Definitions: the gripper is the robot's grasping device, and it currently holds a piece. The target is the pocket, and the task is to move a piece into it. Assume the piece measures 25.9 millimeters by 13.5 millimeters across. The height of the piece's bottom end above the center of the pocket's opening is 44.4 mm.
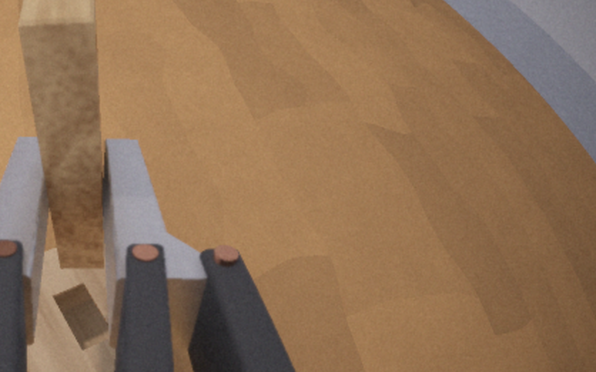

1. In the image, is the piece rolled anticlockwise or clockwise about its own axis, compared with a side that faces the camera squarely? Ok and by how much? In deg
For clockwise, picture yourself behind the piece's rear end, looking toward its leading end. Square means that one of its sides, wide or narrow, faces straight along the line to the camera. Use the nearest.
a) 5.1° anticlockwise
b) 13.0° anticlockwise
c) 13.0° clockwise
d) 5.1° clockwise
d
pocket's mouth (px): [83, 315]

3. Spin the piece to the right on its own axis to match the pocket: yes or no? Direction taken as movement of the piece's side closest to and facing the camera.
yes

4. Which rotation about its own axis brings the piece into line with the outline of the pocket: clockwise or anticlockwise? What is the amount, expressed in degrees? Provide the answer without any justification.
anticlockwise, 28.2°

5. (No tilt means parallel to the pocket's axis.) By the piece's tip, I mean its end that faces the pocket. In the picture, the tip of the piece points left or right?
right

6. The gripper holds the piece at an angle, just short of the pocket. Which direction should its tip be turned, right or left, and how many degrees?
Left, 4.7 degrees
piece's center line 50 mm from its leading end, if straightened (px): [89, 117]

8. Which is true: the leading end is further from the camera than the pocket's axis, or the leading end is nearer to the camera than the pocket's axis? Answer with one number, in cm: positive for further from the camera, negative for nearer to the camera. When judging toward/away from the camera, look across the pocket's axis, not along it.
0.70

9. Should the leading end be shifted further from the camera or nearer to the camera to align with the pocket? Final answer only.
nearer
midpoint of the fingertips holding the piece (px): [77, 168]
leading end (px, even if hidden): [82, 235]
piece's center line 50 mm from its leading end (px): [72, 123]

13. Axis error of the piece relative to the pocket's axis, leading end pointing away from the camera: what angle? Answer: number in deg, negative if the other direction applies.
2.8

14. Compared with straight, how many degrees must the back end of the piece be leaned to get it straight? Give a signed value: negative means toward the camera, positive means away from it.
+2.8°
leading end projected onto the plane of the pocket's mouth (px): [78, 299]
